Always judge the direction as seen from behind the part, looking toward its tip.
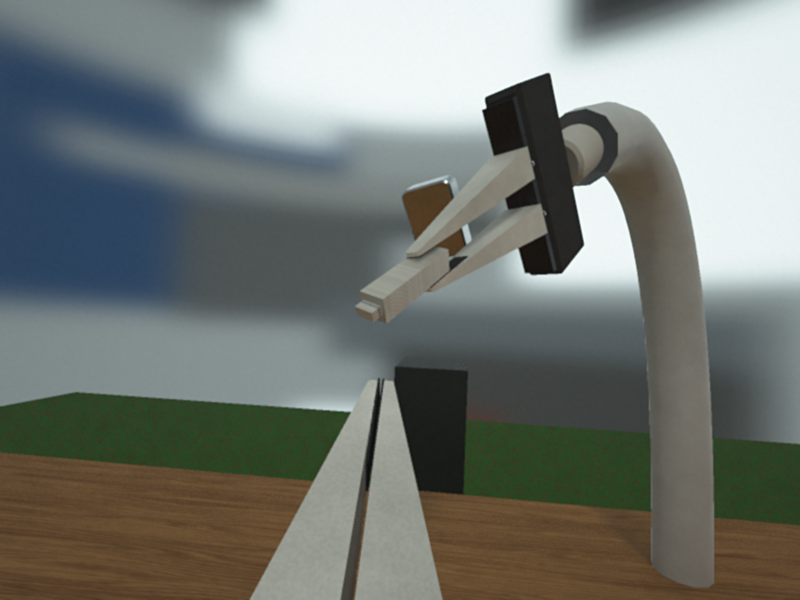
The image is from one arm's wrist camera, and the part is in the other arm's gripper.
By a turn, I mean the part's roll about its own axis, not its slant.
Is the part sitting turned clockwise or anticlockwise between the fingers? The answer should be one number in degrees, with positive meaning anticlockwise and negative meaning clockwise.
18.3
